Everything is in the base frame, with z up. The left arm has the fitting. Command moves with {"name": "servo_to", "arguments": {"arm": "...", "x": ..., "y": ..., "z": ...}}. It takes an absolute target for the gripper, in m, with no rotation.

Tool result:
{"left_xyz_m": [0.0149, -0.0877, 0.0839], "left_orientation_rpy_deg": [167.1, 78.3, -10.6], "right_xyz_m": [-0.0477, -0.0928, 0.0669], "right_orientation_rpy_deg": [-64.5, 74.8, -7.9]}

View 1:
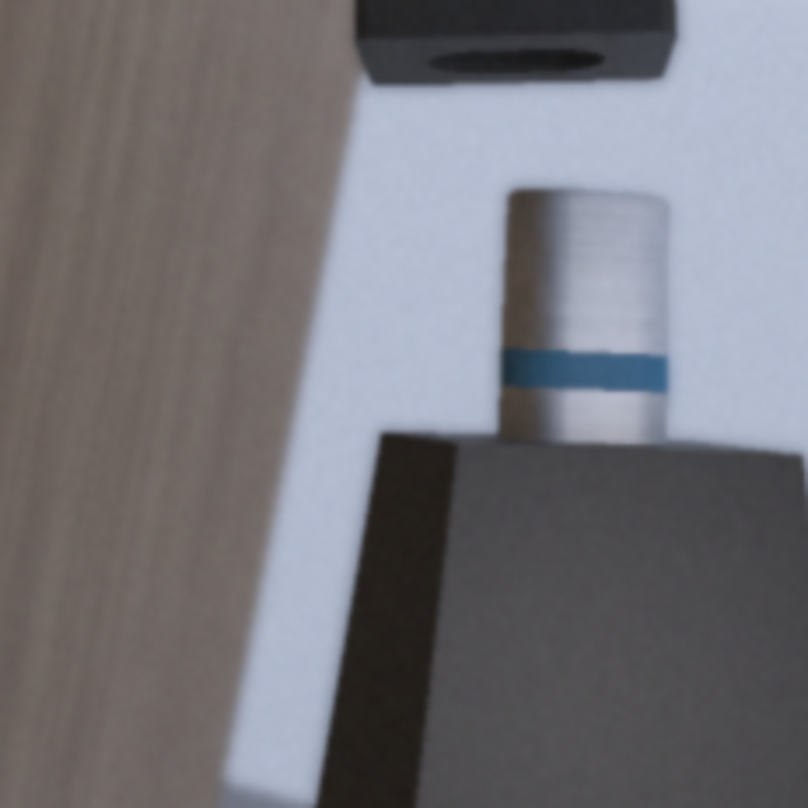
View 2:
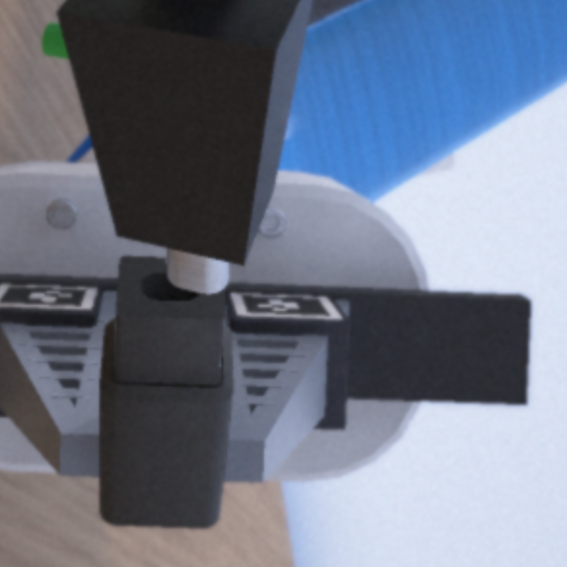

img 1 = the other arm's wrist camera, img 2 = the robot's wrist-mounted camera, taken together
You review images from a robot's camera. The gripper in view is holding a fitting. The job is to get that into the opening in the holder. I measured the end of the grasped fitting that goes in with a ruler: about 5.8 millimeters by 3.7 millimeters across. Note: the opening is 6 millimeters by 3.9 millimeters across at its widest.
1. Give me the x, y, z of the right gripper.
[-0.0477, -0.0928, 0.0669]
